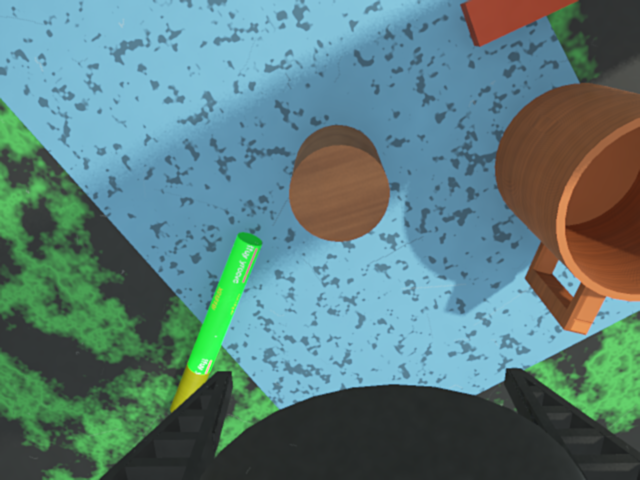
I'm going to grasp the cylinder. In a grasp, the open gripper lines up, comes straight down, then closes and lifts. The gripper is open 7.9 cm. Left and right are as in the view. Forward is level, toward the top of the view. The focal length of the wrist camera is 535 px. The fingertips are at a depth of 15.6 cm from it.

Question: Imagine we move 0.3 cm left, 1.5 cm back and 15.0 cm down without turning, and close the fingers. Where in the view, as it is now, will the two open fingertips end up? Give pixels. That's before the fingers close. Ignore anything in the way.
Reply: (272, 236) and (413, 233)

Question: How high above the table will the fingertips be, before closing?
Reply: 2.8 cm

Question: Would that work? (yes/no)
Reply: no

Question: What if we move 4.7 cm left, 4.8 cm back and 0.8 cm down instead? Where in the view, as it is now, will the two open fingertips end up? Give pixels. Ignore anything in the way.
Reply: (106, 479) and (337, 478)

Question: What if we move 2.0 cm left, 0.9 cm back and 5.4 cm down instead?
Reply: (204, 312) and (406, 309)

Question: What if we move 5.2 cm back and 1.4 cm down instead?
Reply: (248, 477) and (473, 475)
